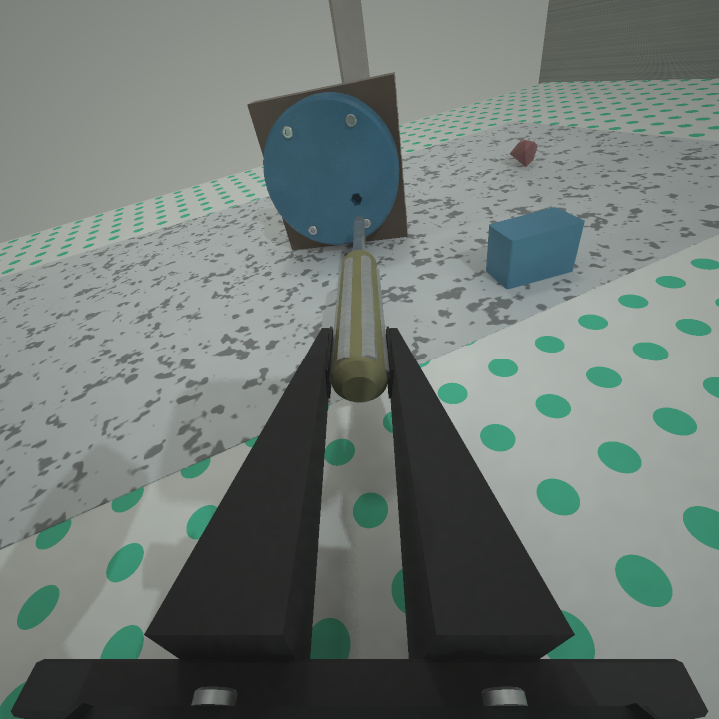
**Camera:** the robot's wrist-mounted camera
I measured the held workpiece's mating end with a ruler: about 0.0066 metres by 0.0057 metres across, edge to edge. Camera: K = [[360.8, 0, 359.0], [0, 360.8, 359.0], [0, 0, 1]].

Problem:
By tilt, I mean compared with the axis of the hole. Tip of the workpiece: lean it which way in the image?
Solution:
Right

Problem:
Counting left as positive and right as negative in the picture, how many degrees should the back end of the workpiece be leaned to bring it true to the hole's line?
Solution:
5°

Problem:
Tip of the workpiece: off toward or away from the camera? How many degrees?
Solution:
Away, 5°

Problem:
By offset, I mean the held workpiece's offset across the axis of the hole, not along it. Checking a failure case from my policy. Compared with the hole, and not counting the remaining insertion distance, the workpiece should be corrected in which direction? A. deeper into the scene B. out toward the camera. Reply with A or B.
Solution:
B

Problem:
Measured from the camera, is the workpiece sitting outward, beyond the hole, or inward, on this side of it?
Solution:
Outward

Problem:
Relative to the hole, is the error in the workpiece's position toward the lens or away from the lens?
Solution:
Away from the lens

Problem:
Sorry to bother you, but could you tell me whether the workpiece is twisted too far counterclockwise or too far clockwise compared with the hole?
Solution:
Clockwise

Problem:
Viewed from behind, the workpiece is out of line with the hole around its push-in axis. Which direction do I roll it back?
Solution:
Counterclockwise

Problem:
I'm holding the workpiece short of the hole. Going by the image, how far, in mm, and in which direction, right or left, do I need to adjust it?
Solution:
5 mm, left

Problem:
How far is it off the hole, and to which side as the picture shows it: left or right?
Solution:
5 mm to the right
